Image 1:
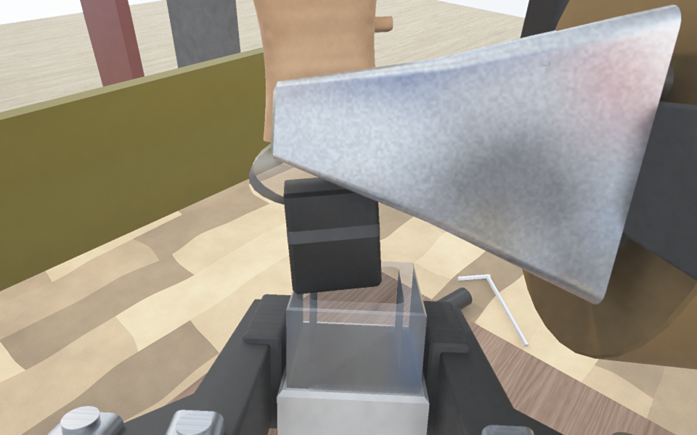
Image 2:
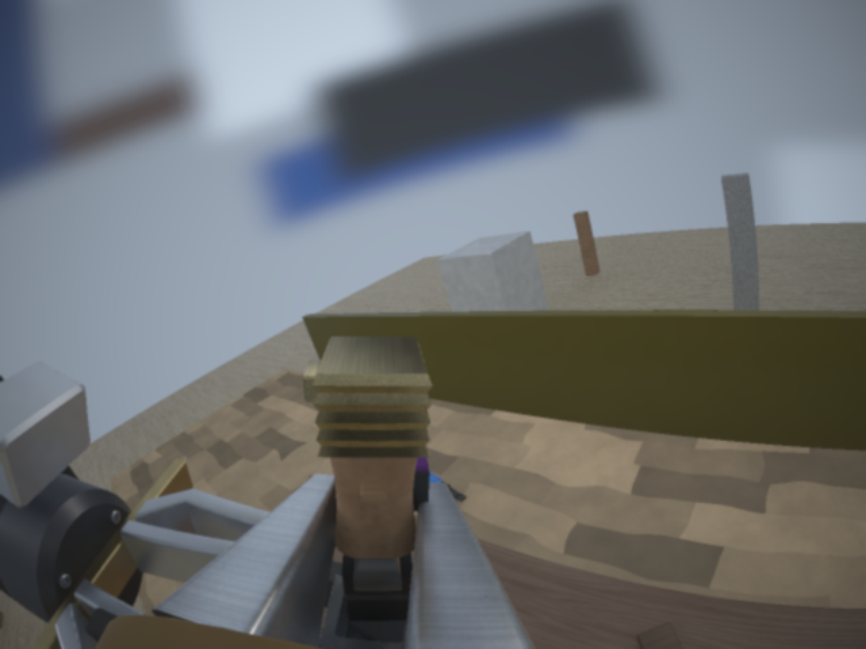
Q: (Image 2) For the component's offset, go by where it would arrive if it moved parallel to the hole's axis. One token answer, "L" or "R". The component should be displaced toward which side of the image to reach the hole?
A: L

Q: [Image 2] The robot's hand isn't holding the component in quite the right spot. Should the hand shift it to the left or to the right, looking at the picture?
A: It should shift it to the left.

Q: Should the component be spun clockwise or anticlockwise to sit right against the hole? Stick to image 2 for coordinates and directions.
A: clockwise

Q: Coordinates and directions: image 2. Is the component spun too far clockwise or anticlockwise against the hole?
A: anticlockwise

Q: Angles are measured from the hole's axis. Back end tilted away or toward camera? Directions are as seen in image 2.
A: away

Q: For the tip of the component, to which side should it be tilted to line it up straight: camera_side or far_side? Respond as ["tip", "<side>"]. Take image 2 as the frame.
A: ["tip", "far_side"]

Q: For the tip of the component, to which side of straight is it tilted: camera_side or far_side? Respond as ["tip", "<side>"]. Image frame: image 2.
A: ["tip", "camera_side"]

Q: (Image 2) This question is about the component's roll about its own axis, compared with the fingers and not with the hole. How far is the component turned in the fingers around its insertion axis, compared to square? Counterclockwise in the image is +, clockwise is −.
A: 8°

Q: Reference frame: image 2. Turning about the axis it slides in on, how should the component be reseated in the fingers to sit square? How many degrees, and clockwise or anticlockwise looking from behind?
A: 8 degrees clockwise

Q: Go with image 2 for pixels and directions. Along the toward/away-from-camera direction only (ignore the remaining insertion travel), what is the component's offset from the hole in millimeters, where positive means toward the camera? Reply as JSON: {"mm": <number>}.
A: {"mm": -4}

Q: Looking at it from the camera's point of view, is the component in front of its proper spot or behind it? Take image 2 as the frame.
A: behind

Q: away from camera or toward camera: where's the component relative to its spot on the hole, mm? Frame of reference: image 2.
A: away from camera, 4 mm
